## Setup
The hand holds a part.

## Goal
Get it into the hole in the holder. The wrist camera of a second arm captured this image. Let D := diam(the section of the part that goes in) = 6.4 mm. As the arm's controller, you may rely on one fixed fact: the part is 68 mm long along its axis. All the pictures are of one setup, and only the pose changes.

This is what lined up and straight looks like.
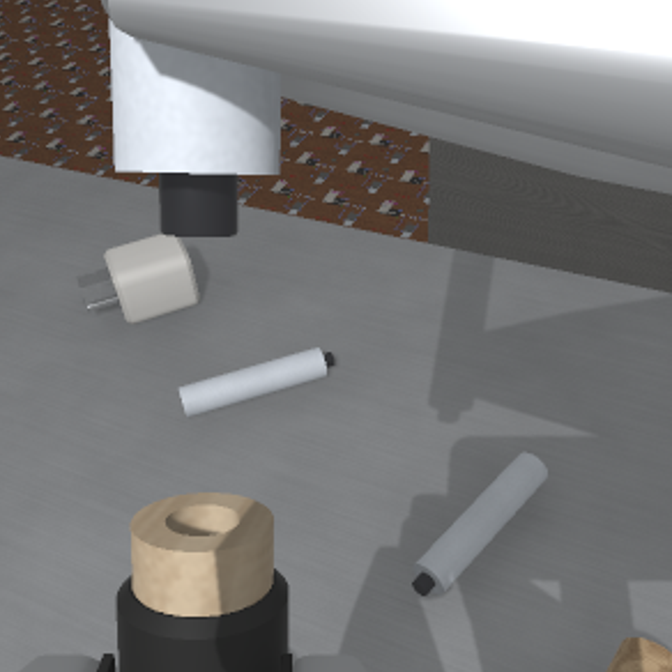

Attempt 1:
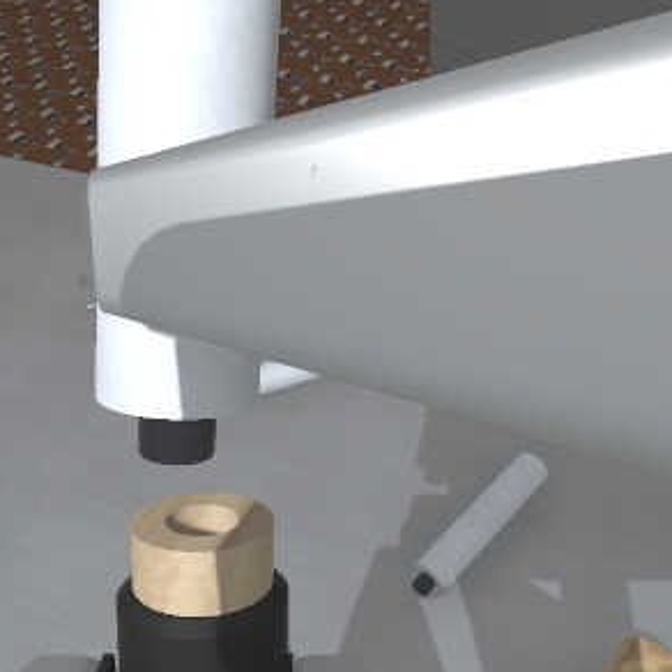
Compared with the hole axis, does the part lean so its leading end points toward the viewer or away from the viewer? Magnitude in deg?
0 deg
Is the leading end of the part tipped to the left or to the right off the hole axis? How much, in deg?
3 deg left
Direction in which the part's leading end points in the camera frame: [-0.07, 0.97, 0.22]

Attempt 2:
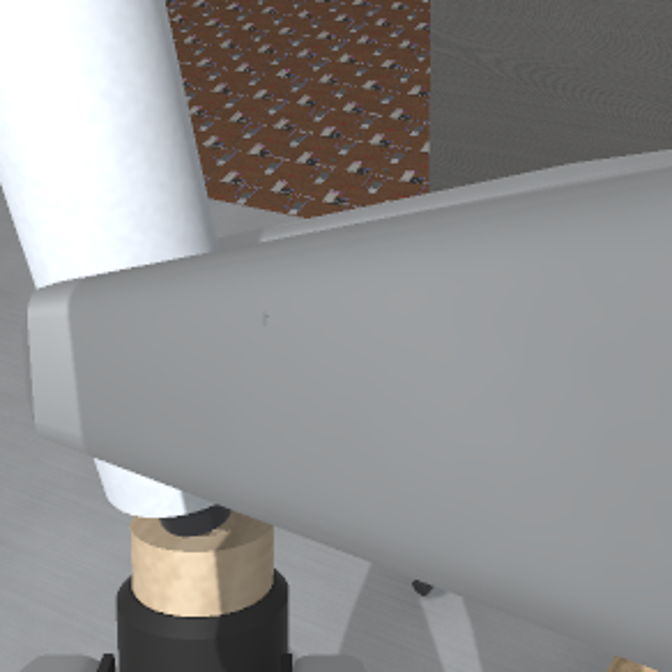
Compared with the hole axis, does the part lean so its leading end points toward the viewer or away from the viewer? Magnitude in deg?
13 deg away
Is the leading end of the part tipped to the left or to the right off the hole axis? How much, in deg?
12 deg right
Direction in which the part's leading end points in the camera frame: [0.14, 0.88, 0.46]

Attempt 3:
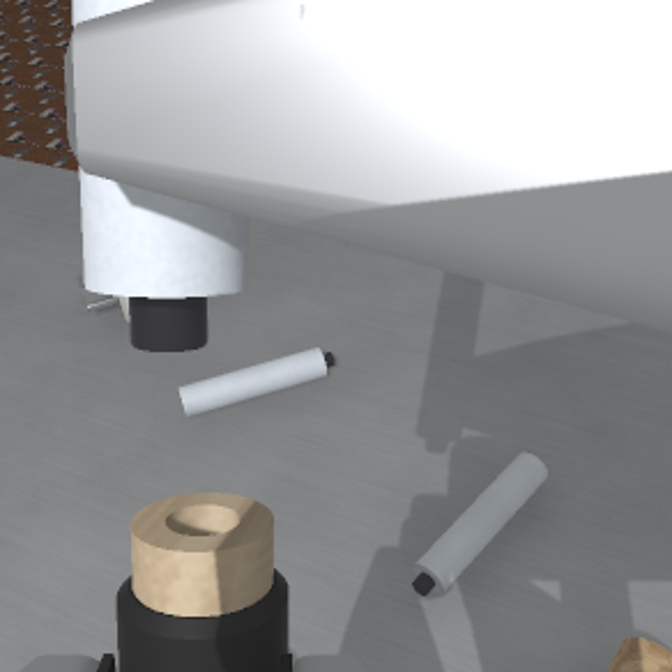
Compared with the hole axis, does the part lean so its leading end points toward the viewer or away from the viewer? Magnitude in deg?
0 deg
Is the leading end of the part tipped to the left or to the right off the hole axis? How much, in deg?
0 deg
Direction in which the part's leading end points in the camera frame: [-0.02, 0.97, 0.23]

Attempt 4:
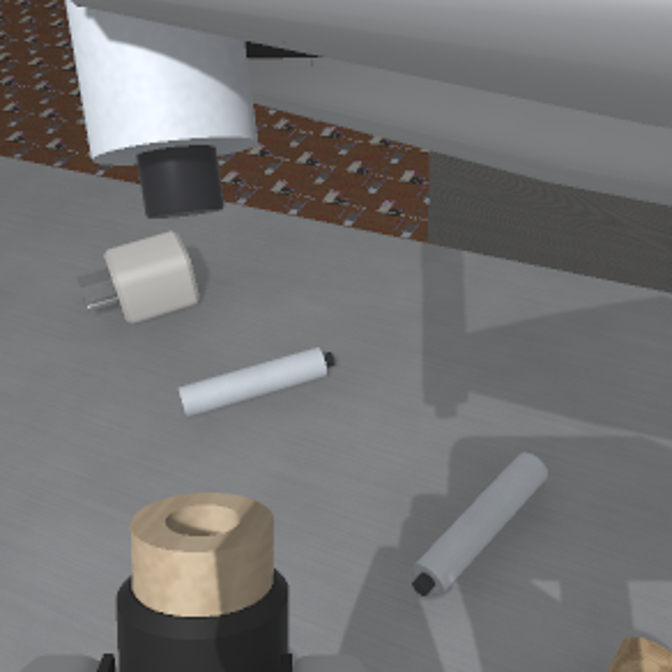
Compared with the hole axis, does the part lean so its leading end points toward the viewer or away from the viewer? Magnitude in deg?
6 deg toward
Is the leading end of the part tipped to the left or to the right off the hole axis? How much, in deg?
8 deg right
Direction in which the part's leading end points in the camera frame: [0.13, 0.98, 0.15]

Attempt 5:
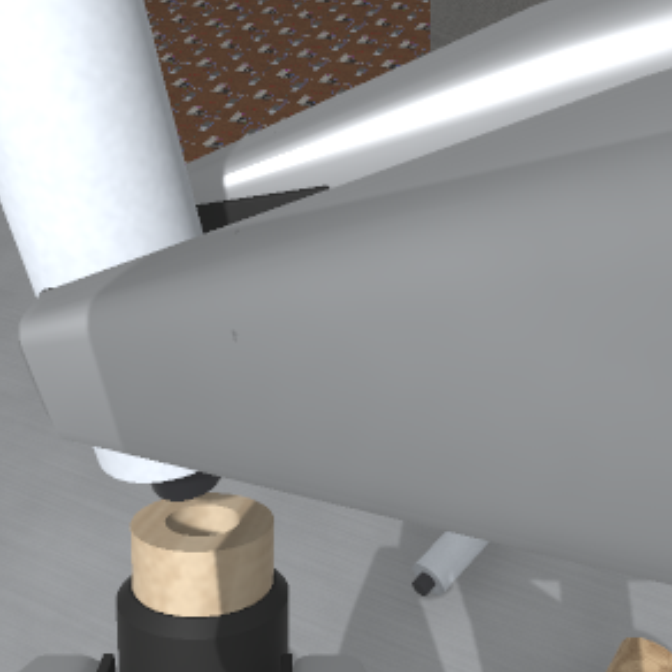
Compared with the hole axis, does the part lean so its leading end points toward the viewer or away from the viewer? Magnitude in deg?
14 deg away
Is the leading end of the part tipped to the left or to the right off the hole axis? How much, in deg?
13 deg right
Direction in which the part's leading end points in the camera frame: [0.16, 0.86, 0.49]

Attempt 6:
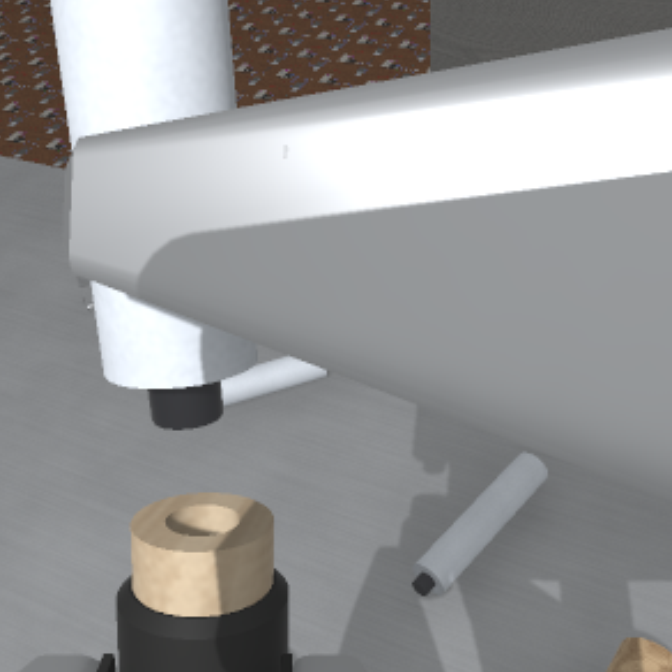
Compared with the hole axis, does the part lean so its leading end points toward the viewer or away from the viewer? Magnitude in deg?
3 deg away
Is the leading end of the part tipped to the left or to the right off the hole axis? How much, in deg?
5 deg right
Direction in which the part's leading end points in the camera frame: [0.06, 0.95, 0.29]

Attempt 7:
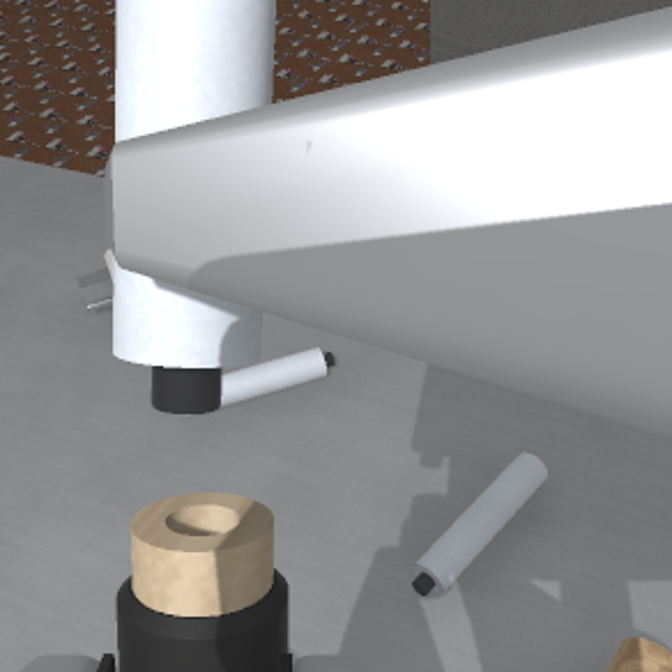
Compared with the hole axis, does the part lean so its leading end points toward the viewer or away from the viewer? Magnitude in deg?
2 deg toward
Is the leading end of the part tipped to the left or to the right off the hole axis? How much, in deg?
2 deg left
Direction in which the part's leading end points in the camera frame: [-0.06, 0.98, 0.18]
